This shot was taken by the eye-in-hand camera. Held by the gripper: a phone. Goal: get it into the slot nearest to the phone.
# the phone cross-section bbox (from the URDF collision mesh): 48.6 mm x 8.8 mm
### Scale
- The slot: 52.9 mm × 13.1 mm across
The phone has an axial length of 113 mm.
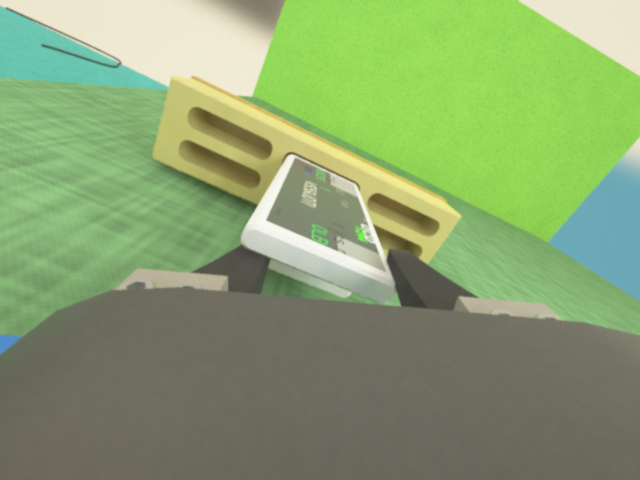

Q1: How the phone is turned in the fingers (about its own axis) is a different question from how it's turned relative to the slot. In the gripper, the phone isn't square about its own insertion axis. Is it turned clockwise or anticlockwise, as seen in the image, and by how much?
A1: clockwise, 20°
